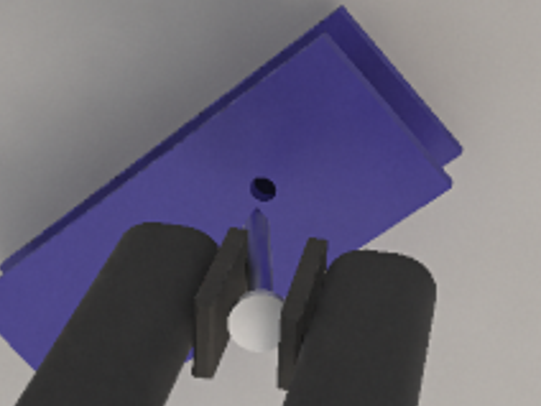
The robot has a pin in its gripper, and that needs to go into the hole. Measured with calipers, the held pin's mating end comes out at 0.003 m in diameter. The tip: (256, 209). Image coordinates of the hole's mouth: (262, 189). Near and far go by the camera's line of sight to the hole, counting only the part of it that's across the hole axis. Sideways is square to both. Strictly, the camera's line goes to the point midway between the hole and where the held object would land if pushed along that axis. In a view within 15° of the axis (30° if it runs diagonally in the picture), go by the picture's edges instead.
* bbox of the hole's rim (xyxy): [249, 177, 276, 201]
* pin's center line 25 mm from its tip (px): (260, 316)
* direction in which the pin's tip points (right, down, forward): [-0.09, -0.33, 0.94]
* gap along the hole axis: 3 mm
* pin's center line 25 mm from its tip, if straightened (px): (190, 326)
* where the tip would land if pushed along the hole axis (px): (263, 197)
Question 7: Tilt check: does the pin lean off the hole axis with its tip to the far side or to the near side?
far side
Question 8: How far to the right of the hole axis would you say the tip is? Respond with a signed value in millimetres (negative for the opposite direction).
1
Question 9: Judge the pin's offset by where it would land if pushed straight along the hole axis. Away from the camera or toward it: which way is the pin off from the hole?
away
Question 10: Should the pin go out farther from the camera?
No
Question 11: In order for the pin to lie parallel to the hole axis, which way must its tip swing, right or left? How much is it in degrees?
right, 13°
